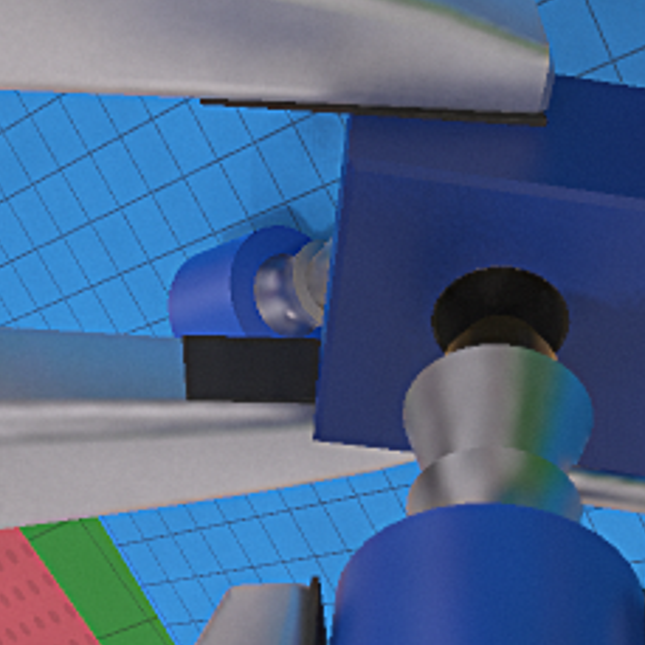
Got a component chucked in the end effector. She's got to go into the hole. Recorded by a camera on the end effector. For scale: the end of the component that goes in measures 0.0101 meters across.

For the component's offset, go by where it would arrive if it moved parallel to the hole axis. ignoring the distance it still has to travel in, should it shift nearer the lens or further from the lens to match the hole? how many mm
nearer the lens, 2 mm
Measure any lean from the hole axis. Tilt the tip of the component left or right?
Left
